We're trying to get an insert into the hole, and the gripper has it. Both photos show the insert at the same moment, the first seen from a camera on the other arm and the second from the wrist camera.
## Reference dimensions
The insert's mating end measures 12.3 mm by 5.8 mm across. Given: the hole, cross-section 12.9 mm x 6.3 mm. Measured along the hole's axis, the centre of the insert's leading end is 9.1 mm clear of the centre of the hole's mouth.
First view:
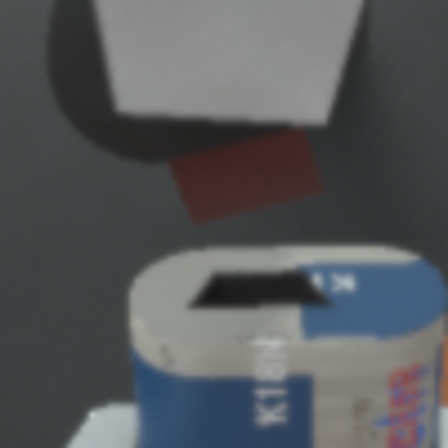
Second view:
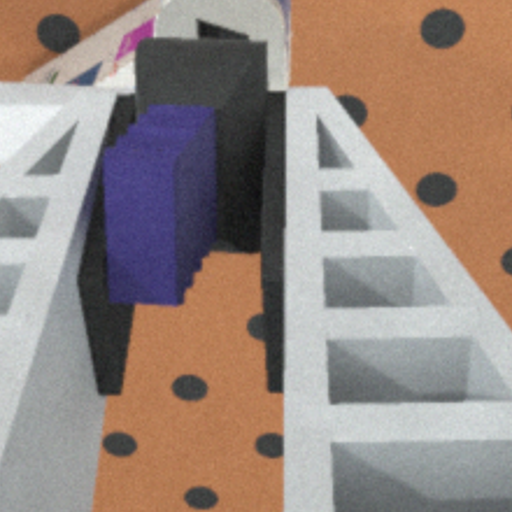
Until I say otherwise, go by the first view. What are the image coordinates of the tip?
(258, 192)

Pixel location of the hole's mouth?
(259, 288)

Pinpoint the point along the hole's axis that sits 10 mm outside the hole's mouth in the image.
(258, 194)

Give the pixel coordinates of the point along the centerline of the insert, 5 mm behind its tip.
(242, 148)

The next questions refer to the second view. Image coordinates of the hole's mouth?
(224, 63)

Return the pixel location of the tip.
(236, 99)

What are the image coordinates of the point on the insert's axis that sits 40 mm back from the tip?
(149, 221)

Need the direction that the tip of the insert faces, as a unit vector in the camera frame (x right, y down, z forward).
[0.15, -0.24, 0.96]

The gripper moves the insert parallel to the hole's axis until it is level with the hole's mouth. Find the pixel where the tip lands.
(241, 63)

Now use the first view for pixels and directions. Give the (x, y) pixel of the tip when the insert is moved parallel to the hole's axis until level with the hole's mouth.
(259, 276)

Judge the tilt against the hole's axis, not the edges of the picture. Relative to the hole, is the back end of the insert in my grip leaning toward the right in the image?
No

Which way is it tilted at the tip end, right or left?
right

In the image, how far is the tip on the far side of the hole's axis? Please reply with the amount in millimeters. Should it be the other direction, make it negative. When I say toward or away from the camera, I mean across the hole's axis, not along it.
2.2

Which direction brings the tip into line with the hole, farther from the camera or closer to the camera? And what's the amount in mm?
closer, 2.2 mm

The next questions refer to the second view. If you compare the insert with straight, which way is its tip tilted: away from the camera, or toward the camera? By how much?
Away from the camera, 15 degrees

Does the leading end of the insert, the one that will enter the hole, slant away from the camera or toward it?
away
